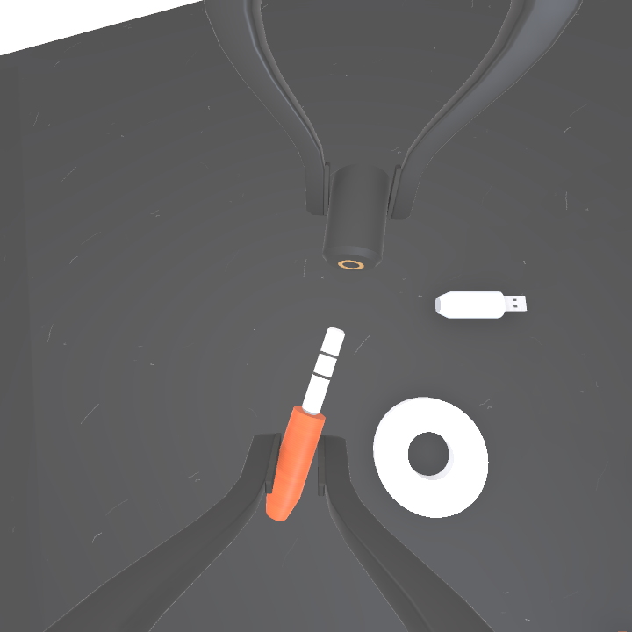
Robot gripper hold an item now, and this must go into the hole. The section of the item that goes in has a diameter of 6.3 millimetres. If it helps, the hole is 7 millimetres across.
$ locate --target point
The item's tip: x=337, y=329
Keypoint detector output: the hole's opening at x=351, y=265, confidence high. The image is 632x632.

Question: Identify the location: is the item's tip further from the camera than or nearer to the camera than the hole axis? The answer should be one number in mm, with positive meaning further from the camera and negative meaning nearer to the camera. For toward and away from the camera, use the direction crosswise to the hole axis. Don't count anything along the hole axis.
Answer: -11
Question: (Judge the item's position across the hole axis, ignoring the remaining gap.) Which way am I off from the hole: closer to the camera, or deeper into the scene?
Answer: Closer to the camera.
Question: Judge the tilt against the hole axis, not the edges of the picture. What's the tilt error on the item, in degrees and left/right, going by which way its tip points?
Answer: 11° right
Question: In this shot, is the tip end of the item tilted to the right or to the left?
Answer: It's tilted to the right.
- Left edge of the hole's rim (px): x=342, y=264
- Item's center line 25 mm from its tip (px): x=314, y=398
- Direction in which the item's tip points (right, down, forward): [0.32, -0.94, 0.12]
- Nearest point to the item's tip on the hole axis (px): x=342, y=332
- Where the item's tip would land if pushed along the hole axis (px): x=346, y=254
